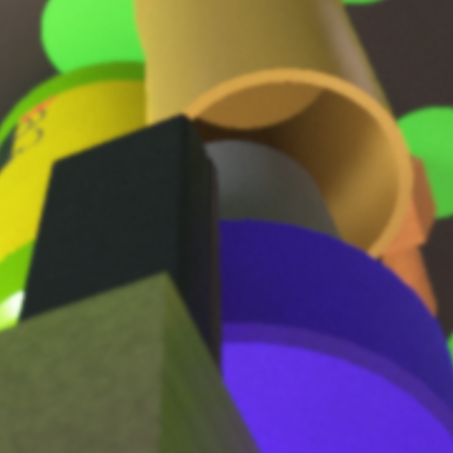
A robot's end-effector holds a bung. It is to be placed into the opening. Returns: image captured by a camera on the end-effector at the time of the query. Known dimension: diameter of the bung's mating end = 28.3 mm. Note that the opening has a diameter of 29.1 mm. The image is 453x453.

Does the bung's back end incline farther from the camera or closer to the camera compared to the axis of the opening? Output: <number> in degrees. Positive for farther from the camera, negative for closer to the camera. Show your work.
If it were straight, the bung would be seen about 34° from end-on
It's seen about 35° from end-on
Its back end leans 35 - 34 = 1° farther from the camera, so its leading end points closer to the camera
=> 1

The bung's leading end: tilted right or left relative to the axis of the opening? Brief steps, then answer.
Leading end at (233, 221)
20 mm back along its center line: (238, 343)
If it were straight, that would be at (251, 338)
The difference has a component of 13.6 px left
At about 10.04 px/mm, that's 13.6 / 10.04 = 1.4 mm
Its back end leans asin(1.4 / 20) = 4° that way, so its leading end points right
=> right

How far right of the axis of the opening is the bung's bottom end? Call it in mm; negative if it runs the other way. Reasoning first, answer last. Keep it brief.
Leading end at (233, 221), opening at (281, 187)
Gap along the axis ≈ 7.5 mm
Pushed straight in, it lands at (227, 186)
Its miss has a component of 52.4 px left
Scale that way ≈ 8.15 px/mm
Offset = 52.4 / 8.15 = 6.4 mm
=> -6.4

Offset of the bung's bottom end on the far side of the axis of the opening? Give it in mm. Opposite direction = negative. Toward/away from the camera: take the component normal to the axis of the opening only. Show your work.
Leading end at (233, 221), opening at (281, 187)
Gap along the axis ≈ 7.5 mm
Pushed straight in, it lands at (227, 186)
Its miss has a component of 10.8 px closer to the camera
Scale that way ≈ 7.09 px/mm
Offset = 10.8 / 7.09 = 1.5 mm
=> -1.5
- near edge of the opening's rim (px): (261, 83)
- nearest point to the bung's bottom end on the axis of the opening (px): (289, 223)
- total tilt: 4°
